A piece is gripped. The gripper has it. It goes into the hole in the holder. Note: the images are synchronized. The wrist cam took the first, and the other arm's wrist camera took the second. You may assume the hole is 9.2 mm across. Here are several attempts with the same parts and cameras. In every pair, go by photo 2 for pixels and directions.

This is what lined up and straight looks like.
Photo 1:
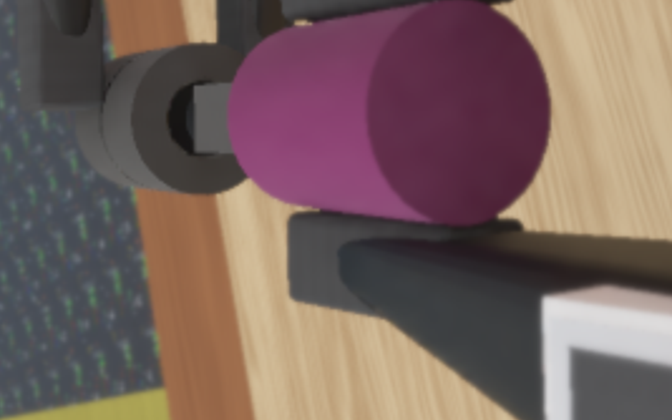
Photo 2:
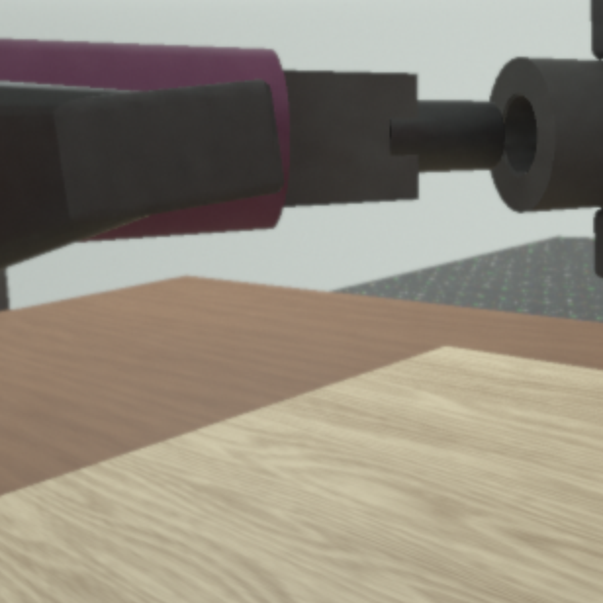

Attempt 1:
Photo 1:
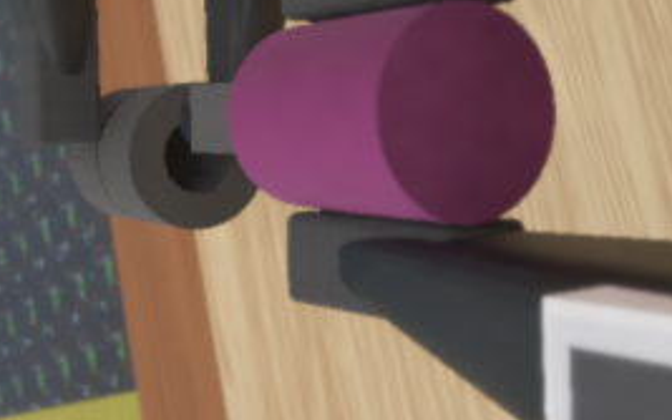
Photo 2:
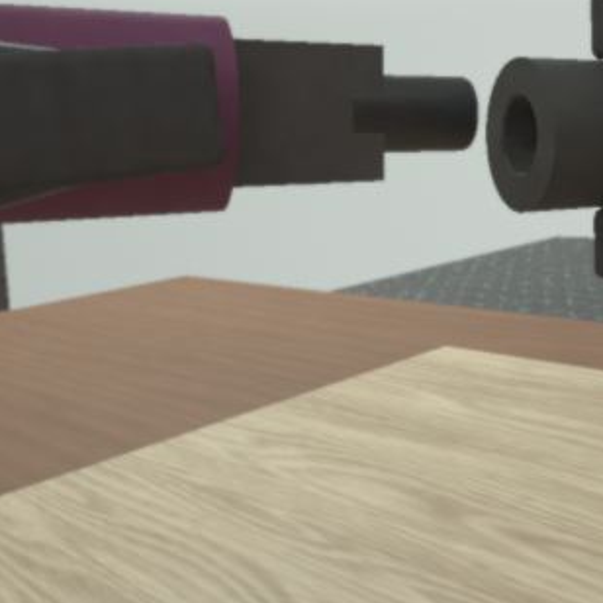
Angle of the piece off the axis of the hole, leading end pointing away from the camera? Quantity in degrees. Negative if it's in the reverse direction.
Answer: 0.0

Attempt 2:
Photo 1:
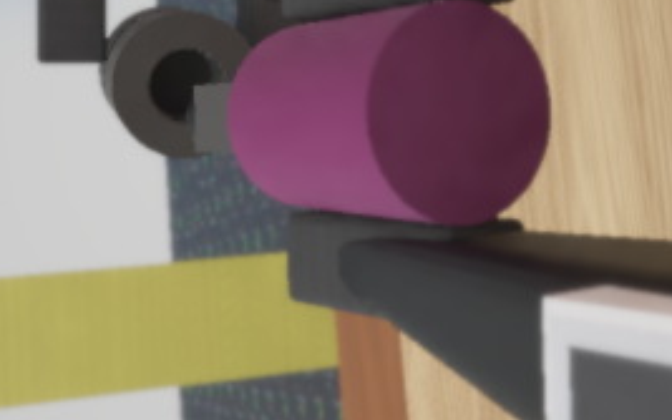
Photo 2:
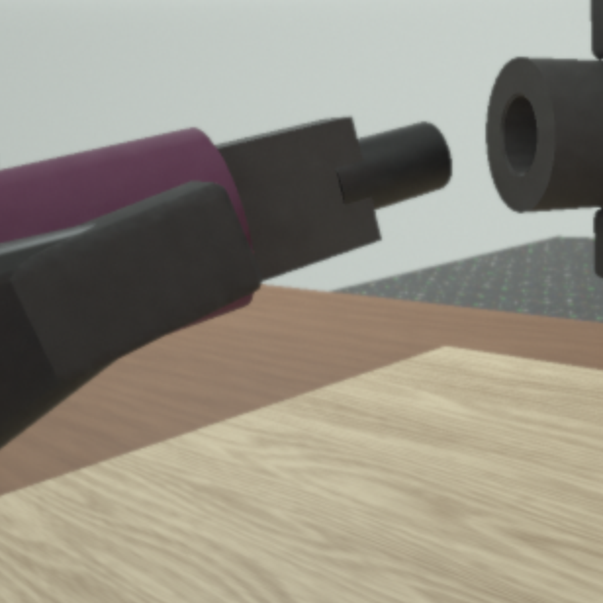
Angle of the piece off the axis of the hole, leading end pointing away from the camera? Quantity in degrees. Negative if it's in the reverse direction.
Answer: 7.5
